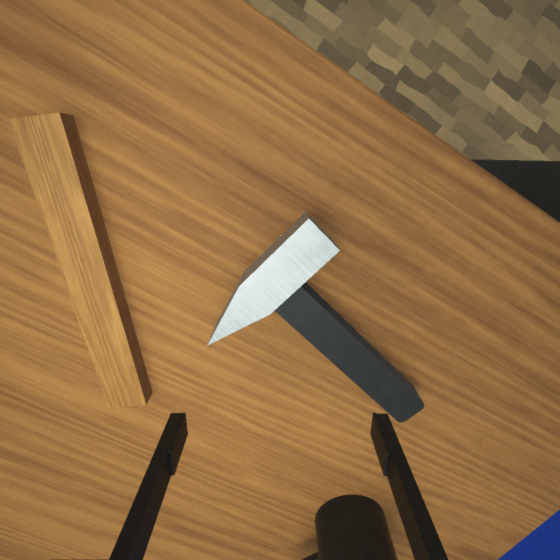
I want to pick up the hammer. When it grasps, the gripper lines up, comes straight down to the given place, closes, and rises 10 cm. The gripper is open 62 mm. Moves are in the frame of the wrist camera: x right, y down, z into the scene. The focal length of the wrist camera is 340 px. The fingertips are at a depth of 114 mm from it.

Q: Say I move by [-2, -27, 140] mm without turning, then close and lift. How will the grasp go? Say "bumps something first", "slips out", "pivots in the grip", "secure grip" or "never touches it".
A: bumps something first

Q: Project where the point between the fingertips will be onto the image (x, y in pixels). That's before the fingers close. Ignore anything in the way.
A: [276, 308]

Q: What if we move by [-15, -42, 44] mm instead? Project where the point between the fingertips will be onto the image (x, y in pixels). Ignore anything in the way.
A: [247, 293]

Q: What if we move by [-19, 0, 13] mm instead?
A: [227, 409]

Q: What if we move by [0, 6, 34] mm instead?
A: [279, 405]

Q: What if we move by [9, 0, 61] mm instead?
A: [297, 373]
